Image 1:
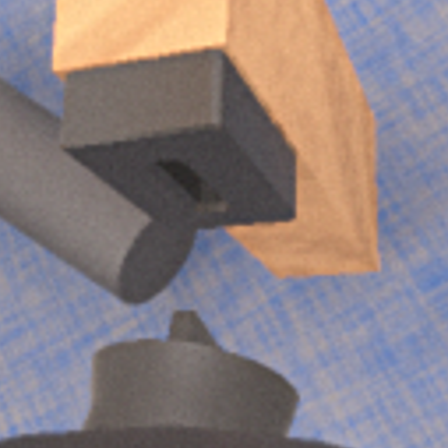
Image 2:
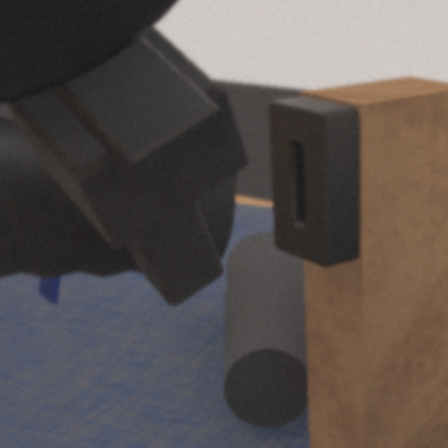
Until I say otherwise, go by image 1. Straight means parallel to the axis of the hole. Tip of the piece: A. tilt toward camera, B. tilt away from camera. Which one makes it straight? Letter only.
A
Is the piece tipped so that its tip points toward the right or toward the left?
Its tip points toward the right.
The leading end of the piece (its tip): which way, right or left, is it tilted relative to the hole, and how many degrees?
Right, 7.0°
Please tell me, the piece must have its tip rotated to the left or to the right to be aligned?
To the left.
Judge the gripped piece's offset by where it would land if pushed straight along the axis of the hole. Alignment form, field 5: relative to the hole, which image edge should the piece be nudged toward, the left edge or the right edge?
Left edge
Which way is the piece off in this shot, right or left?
It's off to the right.
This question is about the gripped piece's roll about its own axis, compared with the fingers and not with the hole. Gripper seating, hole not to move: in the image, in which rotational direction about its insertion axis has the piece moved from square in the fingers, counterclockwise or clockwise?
Counterclockwise
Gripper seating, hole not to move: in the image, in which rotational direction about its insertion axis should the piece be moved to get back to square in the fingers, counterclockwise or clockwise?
Clockwise
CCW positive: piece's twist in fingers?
+17.9°
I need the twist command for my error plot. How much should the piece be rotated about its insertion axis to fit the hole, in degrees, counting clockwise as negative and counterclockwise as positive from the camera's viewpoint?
3.4°
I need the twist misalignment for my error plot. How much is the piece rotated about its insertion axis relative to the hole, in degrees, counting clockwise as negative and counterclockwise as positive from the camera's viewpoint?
-3.4°
